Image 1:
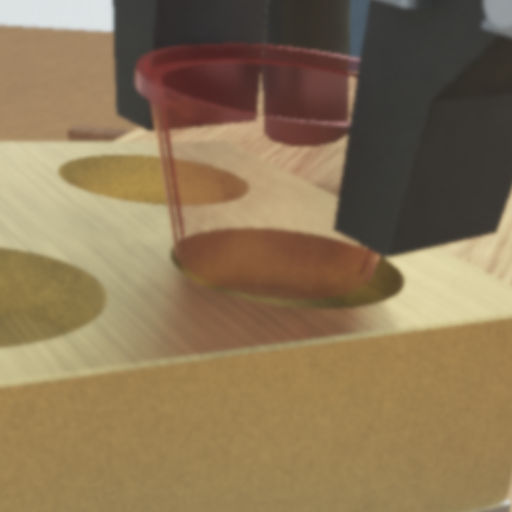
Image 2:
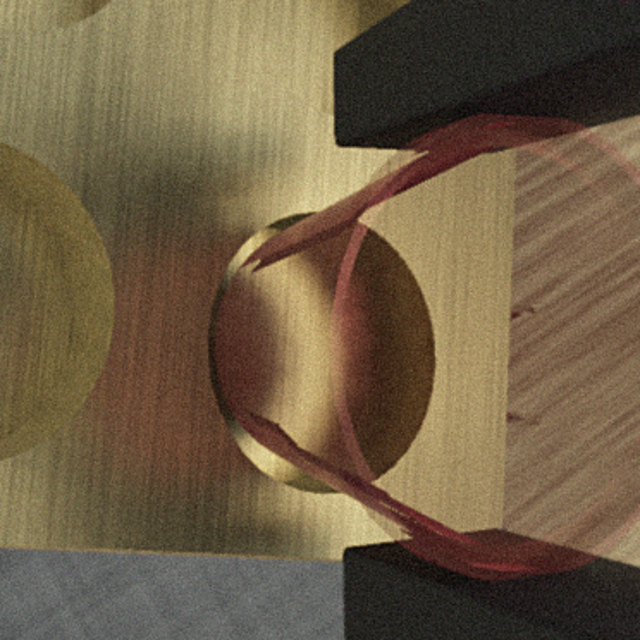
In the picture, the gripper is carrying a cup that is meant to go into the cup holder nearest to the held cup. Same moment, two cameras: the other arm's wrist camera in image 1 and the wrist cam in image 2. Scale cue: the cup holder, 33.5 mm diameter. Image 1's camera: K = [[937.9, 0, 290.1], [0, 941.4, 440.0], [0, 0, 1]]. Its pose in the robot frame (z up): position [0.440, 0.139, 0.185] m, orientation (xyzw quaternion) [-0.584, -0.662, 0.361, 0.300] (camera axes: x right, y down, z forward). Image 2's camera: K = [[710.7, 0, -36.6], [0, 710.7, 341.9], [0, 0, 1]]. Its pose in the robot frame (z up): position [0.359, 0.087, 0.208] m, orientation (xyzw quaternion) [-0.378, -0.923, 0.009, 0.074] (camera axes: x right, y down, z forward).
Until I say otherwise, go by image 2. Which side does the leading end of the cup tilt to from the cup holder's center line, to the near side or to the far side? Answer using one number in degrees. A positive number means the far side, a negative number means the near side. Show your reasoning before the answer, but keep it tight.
If it were straight, the cup would be seen about 44° from end-on
It's seen about 41° from end-on
Its tail end leans 44 - 41 = 3° to the near side, so its leading end points to the far side
Answer: 3

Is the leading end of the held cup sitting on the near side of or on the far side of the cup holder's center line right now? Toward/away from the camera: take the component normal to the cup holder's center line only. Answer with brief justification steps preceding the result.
Image 2: leading end at [321, 344], cup holder at [328, 351]
Image 1: leading end at [274, 255], cup holder at [288, 264]
Let g be the gap along the axis, d the offset away from image 2's camera, and s the offset downward in image 2
s ≈ -0.8 mm
In image 2 it looks -0.6 mm out along the axis: 0.7 g + 0.72 d = -0.6
In image 1 it looks 0.9 mm out along the axis: 0.95 g + 0.21 d - 0.23 s = 0.9
Solving: g = 1.2 mm, d = -2.0 mm
Answer: near side

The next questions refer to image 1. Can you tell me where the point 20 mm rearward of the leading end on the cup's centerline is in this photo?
[290, 109]

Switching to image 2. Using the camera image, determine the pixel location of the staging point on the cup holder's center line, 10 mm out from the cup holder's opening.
[403, 347]

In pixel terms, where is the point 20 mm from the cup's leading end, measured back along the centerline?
[487, 346]

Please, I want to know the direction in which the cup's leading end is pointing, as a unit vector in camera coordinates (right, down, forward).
[-0.24, 0.00, 0.97]

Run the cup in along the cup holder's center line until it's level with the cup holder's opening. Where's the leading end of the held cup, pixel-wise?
[313, 345]

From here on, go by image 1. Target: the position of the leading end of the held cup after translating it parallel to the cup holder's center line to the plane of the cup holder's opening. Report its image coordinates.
[273, 264]
